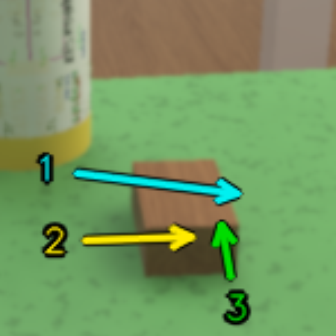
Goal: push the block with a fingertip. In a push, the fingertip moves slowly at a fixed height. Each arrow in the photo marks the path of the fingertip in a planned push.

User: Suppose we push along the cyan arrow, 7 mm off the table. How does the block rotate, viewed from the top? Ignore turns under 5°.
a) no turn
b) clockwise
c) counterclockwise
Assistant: b
